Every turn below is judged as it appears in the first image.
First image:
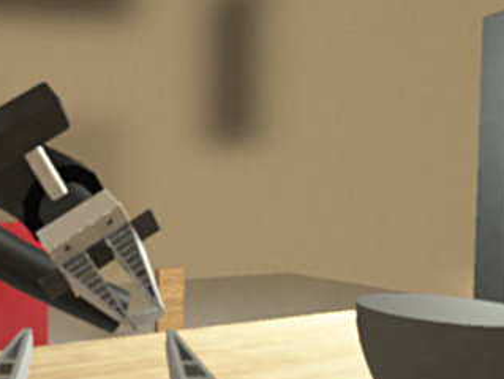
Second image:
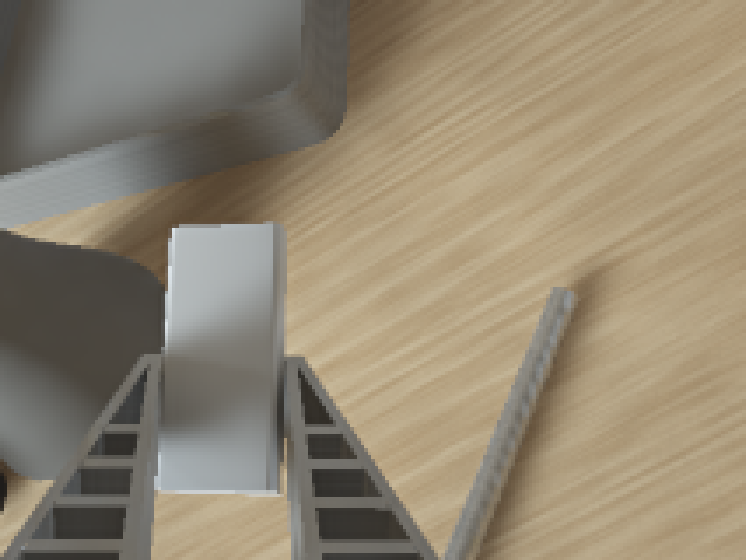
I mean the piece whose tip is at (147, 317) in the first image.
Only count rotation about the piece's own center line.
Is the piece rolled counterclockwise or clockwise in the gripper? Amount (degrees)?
Clockwise, 15.3°
